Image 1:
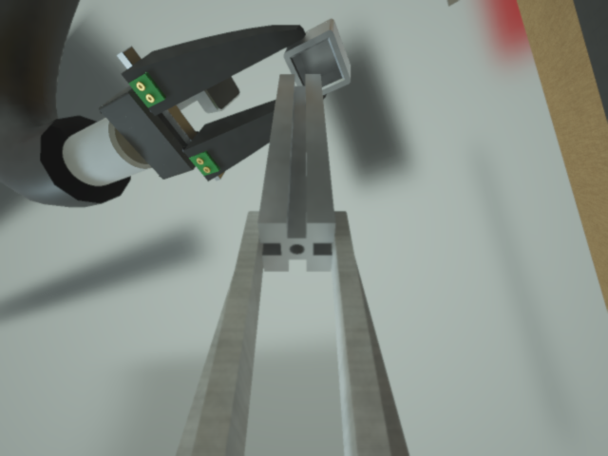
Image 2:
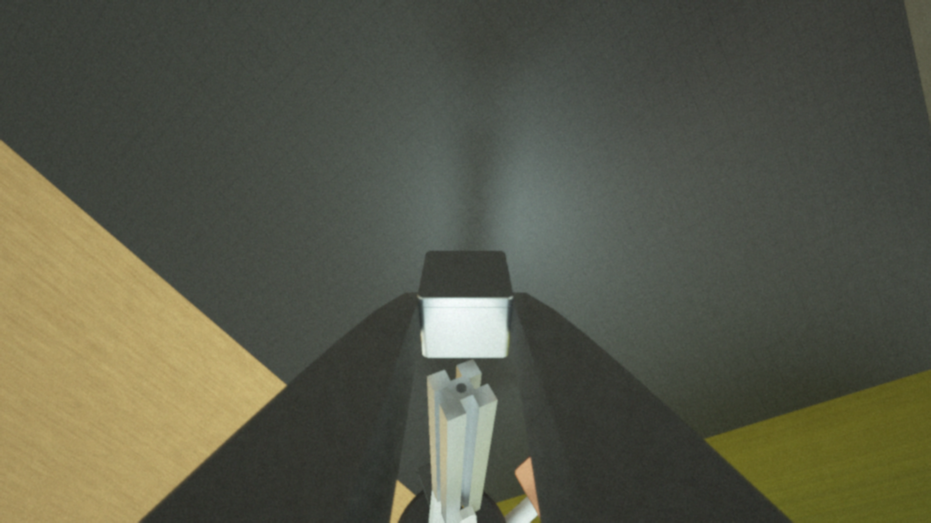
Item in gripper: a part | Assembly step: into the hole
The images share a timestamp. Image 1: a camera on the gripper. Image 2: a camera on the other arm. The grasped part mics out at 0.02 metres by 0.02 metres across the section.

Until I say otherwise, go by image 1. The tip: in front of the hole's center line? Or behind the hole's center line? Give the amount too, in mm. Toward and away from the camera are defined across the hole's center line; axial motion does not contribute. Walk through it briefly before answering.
Image 1: tip at (300, 94), hole at (317, 68)
Image 2: tip at (461, 387), hole at (465, 327)
Let g be the gap along the axis, d the offset away from image 1's camera, and s the offset to the right in image 1
s ≈ -6.0 mm
In image 1 it looks 13.2 mm out along the axis: 0.32 g + 0.95 d + 0.04 s = 13.2
In image 2 it looks 22.5 mm out along the axis: 0.74 g + 0.41 d - 0.53 s = 22.5
Solving: g = 22.5 mm, d = 6.6 mm
=> behind, 6.6 mm
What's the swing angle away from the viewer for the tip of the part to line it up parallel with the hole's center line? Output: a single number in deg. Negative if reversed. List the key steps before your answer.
Tip at (300, 94)
50 mm back along its center line: (299, 145)
If it were straight, that would be at (287, 145)
The difference has a component of 2.5 px toward the viewer
At about 2.21 px/mm, that's 2.5 / 2.21 = 1.1 mm
Its back end leans asin(1.1 / 50) = 1° that way, so its tip points away from the viewer
=> -1
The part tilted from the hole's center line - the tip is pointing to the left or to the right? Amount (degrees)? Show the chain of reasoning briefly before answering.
Tip at (300, 94)
50 mm back along its center line: (299, 145)
If it were straight, that would be at (287, 145)
The difference has a component of 11.3 px to the right
At about 2.51 px/mm, that's 11.3 / 2.51 = 4.5 mm
Its back end leans asin(4.5 / 50) = 5° that way, so its tip points to the left
=> left, 5 deg
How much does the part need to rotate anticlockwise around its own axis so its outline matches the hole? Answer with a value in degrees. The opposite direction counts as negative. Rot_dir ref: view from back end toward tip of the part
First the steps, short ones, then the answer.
Across its tip, its midline runs from (280, 94) to (319, 94)
Matched to the hole, that would run from (283, 103) to (318, 85)
So it's rolled about 26° clockwise
=> 26
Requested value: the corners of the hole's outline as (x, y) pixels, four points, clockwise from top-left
(291, 58), (327, 40), (342, 78), (308, 94)
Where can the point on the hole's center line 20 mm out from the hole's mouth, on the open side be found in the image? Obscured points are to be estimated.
(315, 82)
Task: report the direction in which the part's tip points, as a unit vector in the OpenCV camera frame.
[0.00, -0.70, 0.71]
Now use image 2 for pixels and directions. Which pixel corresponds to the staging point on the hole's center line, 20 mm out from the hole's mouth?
(465, 365)
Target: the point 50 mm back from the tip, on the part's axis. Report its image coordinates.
(458, 451)
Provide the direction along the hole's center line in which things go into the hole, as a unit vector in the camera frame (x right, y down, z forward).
[0.00, -0.85, -0.52]
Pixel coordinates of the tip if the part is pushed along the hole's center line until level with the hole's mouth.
(460, 344)
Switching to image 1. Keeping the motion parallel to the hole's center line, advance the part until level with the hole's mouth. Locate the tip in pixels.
(304, 78)
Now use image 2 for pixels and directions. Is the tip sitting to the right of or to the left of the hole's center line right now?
left
